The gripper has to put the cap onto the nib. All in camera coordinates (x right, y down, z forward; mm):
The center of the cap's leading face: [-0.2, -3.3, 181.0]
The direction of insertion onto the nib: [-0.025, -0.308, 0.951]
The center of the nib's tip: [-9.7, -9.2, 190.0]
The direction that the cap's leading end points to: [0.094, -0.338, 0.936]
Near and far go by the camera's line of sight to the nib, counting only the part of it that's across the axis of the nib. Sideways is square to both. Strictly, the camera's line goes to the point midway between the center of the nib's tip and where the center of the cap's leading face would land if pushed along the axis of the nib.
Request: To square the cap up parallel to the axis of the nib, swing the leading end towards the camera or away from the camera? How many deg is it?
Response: 2° away

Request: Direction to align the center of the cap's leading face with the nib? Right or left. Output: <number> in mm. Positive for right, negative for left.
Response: -9

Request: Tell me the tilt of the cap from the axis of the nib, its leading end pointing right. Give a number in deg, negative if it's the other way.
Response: 7

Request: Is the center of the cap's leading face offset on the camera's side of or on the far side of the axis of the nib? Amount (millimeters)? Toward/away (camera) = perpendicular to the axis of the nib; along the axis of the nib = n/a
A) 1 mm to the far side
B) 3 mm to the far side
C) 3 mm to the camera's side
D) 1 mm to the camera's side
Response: B
